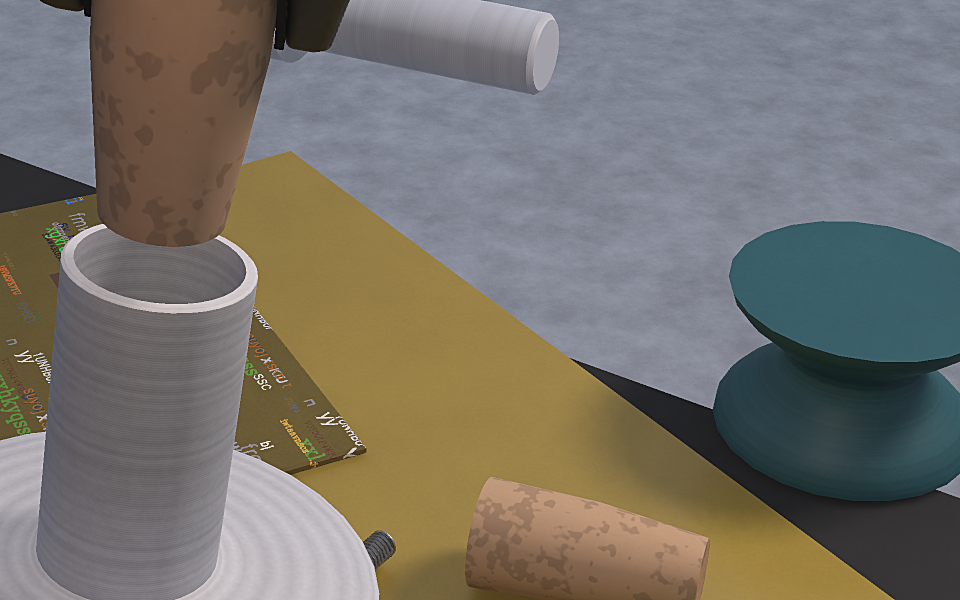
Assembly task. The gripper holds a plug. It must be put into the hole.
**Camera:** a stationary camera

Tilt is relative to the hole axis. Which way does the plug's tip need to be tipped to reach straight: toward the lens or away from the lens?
Toward the lens, by 2°.

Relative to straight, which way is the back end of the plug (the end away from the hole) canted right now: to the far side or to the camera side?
Camera side

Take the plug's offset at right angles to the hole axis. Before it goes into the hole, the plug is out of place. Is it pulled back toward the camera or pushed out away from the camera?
Pulled back

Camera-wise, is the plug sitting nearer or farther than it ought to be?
nearer
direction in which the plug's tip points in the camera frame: [-0.18, 0.86, 0.48]
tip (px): (162,215)
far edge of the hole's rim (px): (165,224)
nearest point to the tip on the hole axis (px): (167,202)
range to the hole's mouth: 22.2 cm
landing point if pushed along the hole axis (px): (155,276)
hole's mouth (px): (160,262)

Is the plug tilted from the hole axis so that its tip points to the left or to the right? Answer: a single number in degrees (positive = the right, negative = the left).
0
